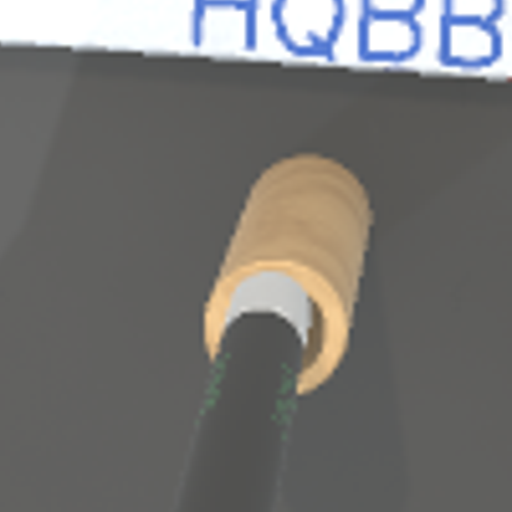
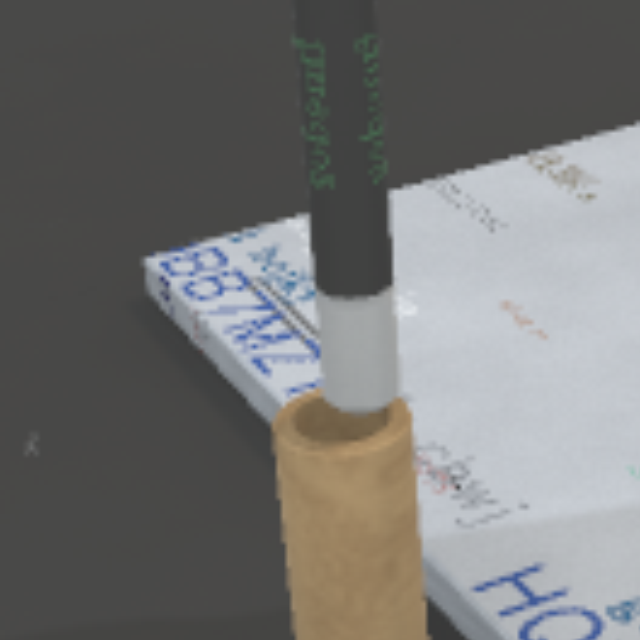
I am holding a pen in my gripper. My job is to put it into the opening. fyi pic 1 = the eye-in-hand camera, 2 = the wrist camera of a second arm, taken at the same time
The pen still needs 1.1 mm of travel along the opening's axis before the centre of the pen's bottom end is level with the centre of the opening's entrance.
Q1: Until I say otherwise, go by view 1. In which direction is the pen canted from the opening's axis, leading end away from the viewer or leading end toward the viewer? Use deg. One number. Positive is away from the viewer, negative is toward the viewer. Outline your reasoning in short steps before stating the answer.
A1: Leading end at (270, 307)
50 mm back along its center line: (230, 485)
If it were straight, that would be at (216, 485)
The difference has a component of 4.1 px toward the viewer
At about 11.5 px/mm, that's 4.1 / 11.5 = 0.4 mm
Its rear end leans asin(0.4 / 50) = 0° that way
Answer: 0
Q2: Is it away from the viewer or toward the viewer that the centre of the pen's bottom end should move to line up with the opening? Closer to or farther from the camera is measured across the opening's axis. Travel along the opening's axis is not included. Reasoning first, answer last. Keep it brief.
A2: View 1: leading end at (270, 307), opening at (275, 330)
View 2: leading end at (362, 398), opening at (341, 417)
Let g be the gap along the axis, d the offset away from view 1's camera, and s the offset to the right in view 1
s ≈ -1.0 mm
In view 1 it looks -2.0 mm out along the axis: 0.31 g + 0.95 d + 0.01 s = -2.0
In view 2 it looks 1.7 mm out along the axis: 0.86 g - 0.09 d - 0.5 s = 1.7
Solving: g = 1.1 mm, d = -2.5 mm
Answer: Away
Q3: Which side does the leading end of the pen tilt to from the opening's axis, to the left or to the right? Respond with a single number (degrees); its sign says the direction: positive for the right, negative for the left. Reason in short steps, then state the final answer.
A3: Leading end at (270, 307)
50 mm back along its center line: (230, 485)
If it were straight, that would be at (216, 485)
The difference has a component of 12.8 px to the right
At about 12.38 px/mm, that's 12.8 / 12.38 = 1.0 mm
Its rear end leans asin(1.0 / 50) = 1° that way, so its leading end points to the left
Answer: -1
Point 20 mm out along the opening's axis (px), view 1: (256, 394)
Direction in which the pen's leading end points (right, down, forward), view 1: [0.00, -0.25, 0.97]
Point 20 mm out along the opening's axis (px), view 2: (325, 241)
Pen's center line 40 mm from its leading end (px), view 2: (336, 31)
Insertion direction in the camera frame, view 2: [0.06, 0.88, 0.48]
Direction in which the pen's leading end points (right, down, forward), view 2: [0.05, 0.87, 0.49]
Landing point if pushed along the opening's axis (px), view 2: (363, 408)
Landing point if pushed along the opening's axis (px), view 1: (271, 304)
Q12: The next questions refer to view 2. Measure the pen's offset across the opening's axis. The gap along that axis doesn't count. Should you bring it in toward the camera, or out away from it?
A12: In toward the camera
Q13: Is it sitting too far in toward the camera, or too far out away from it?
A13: Too far out away from it
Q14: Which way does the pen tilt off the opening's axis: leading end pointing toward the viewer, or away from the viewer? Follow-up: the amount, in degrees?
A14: Away, 1°
